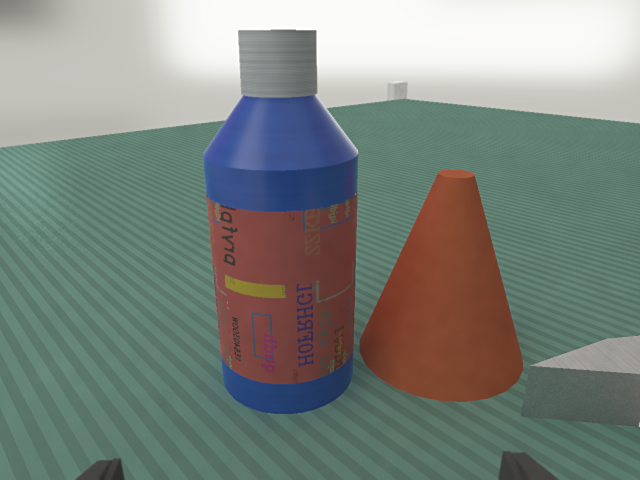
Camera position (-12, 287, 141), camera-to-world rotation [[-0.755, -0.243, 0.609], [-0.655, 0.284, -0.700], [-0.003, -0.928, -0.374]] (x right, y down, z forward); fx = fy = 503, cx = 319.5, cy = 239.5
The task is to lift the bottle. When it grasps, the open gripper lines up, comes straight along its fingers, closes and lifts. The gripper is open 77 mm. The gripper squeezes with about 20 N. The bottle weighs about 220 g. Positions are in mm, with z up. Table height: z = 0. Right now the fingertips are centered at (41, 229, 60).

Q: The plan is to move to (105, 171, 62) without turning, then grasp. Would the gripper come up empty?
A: Yes

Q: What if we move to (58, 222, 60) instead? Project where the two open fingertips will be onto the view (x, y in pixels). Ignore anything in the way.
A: (116, 413) and (442, 407)
